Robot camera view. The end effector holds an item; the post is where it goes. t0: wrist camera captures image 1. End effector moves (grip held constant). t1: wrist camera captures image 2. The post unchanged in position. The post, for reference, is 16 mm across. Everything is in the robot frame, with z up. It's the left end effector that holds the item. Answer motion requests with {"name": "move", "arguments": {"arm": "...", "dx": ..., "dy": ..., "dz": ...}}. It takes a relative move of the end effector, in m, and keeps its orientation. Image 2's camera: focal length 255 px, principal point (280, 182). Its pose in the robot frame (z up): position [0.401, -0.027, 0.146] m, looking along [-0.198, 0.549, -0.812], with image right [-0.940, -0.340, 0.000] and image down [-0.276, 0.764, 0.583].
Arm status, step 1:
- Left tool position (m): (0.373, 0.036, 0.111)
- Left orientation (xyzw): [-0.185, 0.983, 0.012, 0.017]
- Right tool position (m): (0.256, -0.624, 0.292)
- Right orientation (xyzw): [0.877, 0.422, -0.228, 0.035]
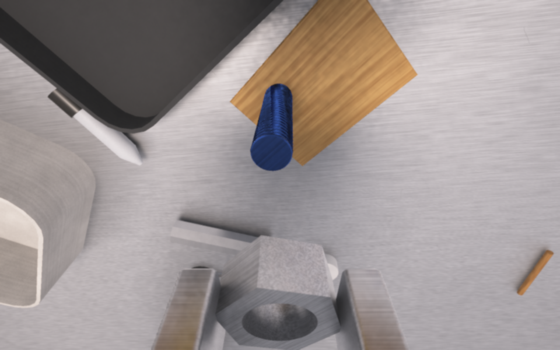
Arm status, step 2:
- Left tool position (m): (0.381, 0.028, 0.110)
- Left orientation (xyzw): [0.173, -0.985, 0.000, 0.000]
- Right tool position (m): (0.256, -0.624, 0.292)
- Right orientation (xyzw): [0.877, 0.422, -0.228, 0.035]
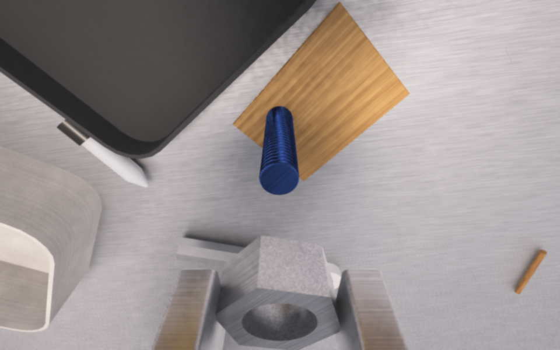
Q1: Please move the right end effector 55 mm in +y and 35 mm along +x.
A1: {"name": "move", "arguments": {"arm": "right", "dx": 0.035, "dy": 0.055, "dz": 0.000}}

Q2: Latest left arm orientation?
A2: [0.173, -0.985, 0.000, 0.000]
